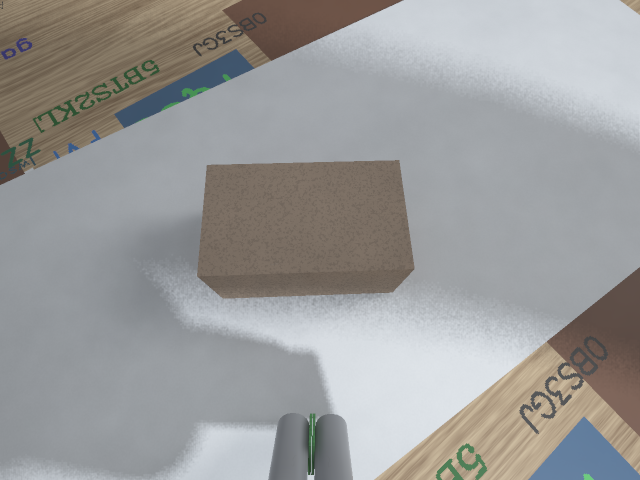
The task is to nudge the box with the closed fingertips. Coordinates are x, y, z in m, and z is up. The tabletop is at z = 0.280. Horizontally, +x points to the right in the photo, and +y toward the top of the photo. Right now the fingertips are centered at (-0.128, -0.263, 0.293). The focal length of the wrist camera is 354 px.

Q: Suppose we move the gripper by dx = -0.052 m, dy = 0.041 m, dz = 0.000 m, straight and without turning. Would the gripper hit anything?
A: No
